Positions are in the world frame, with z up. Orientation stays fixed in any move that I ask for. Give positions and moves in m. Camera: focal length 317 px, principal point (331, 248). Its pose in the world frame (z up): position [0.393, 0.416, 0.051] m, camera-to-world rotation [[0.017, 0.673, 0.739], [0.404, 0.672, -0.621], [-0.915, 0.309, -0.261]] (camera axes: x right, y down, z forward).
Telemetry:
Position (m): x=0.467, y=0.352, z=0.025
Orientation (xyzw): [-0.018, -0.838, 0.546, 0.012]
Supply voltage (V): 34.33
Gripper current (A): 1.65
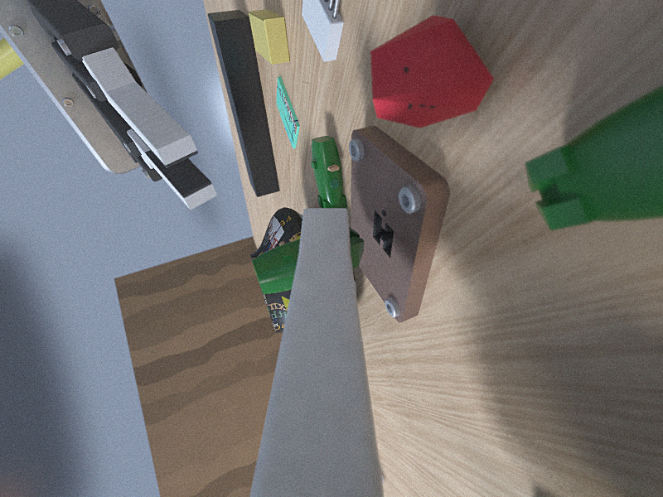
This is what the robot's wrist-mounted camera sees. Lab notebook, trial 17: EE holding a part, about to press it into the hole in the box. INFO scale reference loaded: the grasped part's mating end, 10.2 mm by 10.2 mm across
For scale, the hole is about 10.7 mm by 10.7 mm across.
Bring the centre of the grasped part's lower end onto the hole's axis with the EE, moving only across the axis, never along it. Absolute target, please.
x=0.467, y=0.352, z=0.025

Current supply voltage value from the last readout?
34.33 V
